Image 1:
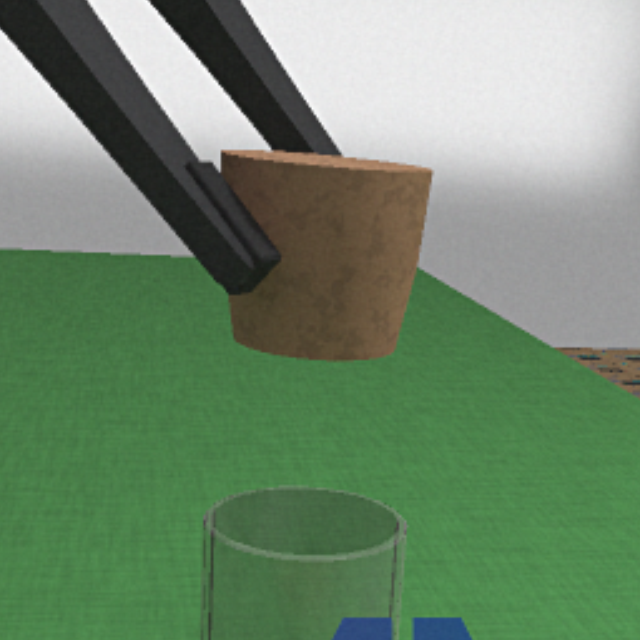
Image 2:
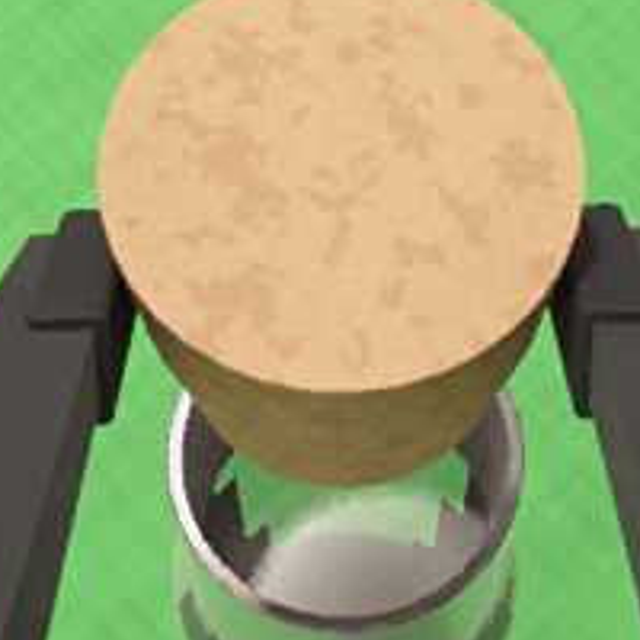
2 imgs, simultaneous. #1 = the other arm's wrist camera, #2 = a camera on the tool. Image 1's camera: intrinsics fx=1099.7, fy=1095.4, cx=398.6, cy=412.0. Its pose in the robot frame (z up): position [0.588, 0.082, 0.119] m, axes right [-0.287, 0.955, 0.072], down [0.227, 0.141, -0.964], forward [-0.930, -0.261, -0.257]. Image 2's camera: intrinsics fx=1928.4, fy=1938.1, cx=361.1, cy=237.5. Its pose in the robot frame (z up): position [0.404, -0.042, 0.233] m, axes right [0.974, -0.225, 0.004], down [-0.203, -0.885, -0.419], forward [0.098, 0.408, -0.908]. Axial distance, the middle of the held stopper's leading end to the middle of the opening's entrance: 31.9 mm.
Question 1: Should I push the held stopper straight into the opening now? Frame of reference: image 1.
Yes. It's lined up and straight, so guide it straight in.
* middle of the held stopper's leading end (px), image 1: (314, 341)
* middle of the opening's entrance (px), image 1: (306, 519)
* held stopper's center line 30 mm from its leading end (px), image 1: (327, 160)
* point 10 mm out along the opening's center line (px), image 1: (308, 465)
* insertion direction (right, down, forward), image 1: [-0.07, 0.96, 0.26]
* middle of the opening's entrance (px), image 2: (345, 452)
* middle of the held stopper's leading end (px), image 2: (343, 333)
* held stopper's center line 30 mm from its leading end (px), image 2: (341, 163)
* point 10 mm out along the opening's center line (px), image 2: (344, 419)
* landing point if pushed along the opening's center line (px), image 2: (345, 454)
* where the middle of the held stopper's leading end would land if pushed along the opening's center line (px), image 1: (305, 518)
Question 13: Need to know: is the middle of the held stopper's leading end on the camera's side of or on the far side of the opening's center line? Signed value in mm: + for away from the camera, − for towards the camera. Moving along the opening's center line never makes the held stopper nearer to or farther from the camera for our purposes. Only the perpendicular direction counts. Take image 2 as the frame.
0
